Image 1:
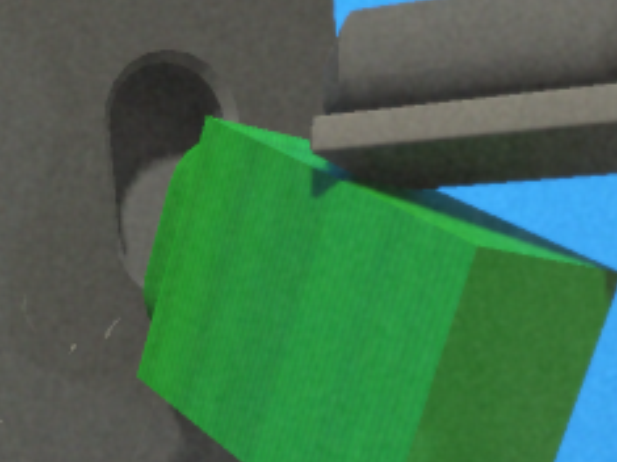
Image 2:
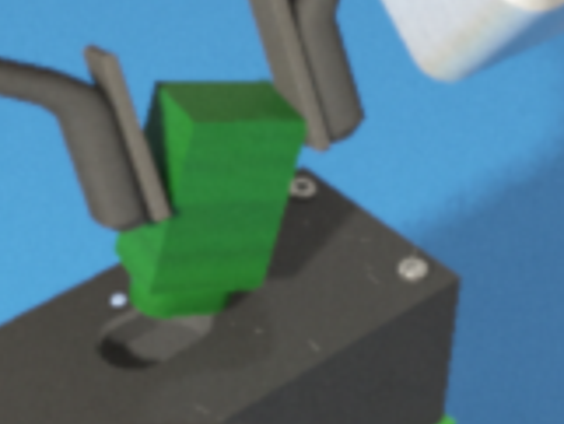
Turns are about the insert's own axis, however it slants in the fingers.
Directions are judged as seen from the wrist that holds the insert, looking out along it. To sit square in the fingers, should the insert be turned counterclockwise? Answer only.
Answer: no
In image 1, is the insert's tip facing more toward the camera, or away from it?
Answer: away
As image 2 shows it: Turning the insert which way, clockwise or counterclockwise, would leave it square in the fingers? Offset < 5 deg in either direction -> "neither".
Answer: neither
